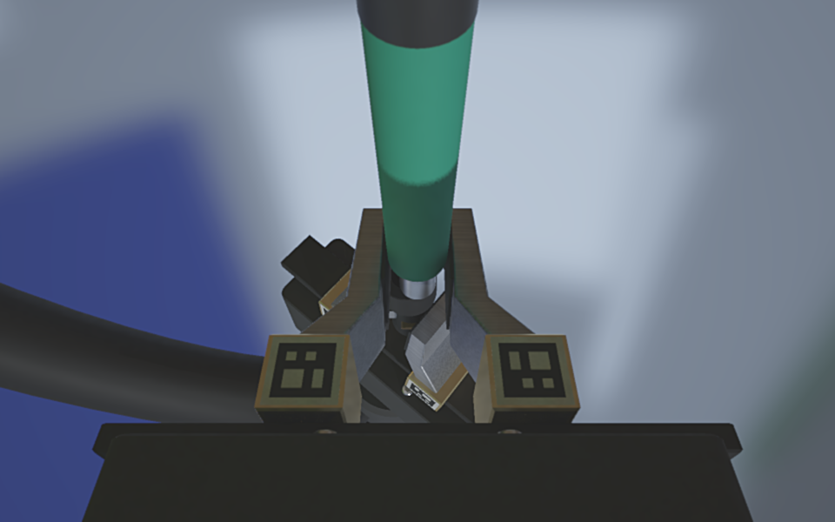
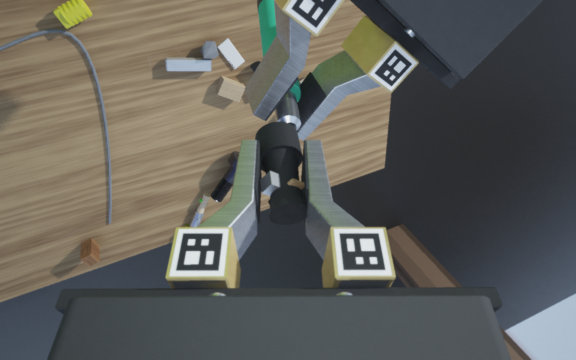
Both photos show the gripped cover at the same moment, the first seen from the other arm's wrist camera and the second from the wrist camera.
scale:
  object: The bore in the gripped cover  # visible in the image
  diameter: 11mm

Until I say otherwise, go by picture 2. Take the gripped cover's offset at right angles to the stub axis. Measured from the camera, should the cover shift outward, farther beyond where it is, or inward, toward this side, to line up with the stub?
Inward

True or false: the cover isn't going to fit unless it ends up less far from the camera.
True

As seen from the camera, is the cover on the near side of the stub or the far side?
far

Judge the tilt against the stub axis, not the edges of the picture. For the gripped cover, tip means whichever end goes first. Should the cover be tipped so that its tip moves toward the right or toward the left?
Its tip should move toward the right.

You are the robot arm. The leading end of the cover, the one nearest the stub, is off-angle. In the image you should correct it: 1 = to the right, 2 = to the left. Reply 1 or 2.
1

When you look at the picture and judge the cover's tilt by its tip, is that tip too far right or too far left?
The tip is too far left.

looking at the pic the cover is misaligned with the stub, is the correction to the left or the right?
to the right
